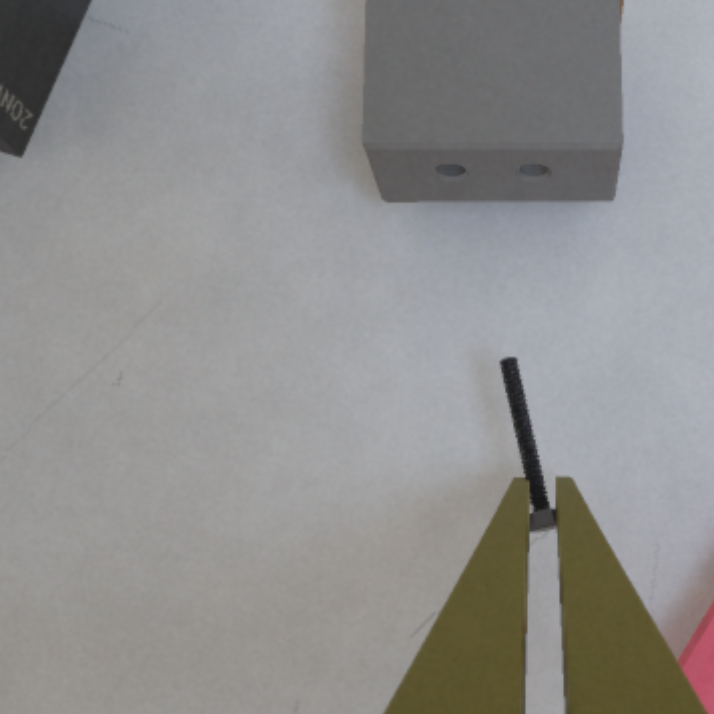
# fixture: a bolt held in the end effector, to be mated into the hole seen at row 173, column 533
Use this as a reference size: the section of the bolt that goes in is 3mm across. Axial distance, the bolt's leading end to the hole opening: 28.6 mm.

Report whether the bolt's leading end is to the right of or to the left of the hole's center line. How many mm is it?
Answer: left, 4.0 mm

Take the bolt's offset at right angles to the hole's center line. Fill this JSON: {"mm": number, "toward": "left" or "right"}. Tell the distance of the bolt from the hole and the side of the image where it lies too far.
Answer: {"mm": 4.0, "toward": "left"}

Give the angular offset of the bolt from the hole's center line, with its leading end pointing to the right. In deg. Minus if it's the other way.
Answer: -12.0

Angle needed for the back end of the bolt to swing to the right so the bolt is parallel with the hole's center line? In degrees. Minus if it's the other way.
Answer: -12.0
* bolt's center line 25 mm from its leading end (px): (543,517)
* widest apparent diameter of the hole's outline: 29 px
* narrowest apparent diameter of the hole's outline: 14 px

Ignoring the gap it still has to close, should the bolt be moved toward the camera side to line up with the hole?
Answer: Yes

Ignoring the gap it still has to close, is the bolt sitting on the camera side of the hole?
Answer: No
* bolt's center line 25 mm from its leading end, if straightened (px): (508,521)

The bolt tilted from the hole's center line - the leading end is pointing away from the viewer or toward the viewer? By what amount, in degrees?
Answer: toward, 0.2 degrees
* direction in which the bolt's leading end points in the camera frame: [-0.22, -0.96, 0.16]
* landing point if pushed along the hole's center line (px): (507,185)
